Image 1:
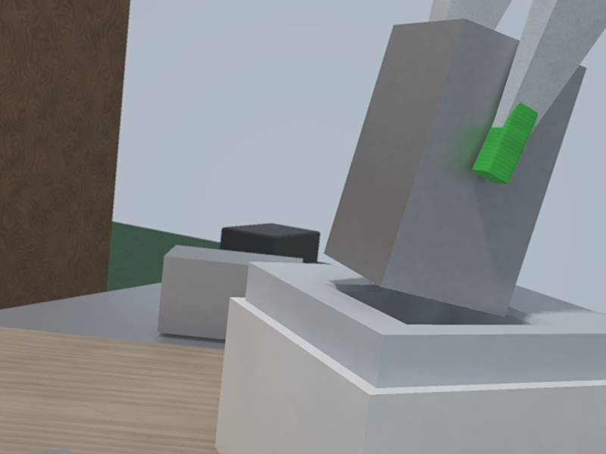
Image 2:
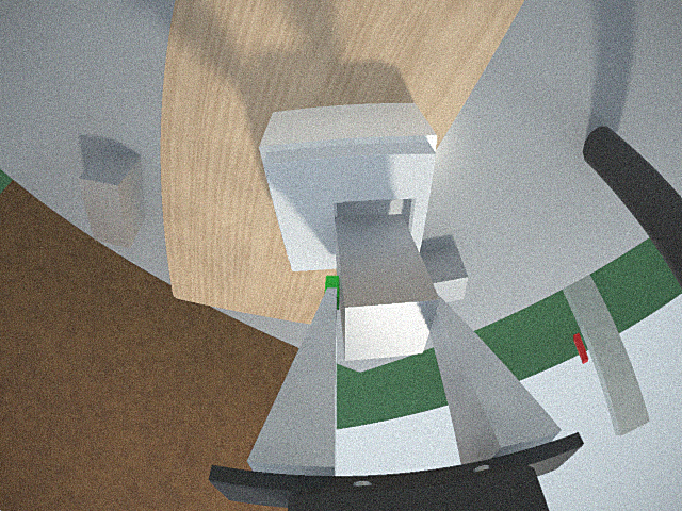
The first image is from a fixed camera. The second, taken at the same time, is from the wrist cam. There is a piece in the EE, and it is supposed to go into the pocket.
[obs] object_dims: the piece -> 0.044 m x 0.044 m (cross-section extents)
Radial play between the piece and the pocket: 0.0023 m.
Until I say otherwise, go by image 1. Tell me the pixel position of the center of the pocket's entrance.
[435, 303]
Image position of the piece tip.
[410, 283]
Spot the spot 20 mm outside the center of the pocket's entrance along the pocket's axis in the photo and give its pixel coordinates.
[443, 241]
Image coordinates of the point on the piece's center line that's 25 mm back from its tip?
[433, 208]
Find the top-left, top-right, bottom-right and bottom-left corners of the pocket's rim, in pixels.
[332, 285], [454, 288], [547, 323], [409, 322]
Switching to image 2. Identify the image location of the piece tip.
[367, 242]
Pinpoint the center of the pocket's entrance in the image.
[374, 230]
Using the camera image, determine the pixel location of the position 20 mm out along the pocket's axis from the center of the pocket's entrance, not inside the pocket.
[377, 251]
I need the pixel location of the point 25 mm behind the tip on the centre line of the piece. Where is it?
[373, 265]
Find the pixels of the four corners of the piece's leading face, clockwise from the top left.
[334, 216], [401, 214], [395, 265], [336, 268]
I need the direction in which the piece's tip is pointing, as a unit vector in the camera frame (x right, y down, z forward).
[-0.07, -0.61, 0.79]
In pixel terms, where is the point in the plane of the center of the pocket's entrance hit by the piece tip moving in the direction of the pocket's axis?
[366, 237]
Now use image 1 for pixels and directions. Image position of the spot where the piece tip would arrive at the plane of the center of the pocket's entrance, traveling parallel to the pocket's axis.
[408, 299]
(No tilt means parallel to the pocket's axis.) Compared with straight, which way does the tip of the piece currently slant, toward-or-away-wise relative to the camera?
Toward the camera
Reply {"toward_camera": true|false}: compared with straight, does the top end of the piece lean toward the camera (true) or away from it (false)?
{"toward_camera": false}
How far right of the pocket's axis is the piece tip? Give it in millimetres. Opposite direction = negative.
-8
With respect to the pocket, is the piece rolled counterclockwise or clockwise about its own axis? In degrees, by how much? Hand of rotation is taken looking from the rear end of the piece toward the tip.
3° clockwise
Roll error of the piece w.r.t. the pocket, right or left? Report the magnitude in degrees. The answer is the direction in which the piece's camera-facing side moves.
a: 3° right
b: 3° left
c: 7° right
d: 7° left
b
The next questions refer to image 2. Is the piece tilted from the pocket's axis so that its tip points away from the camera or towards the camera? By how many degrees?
10° away
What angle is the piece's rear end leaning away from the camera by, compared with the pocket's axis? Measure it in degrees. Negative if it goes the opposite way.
-10
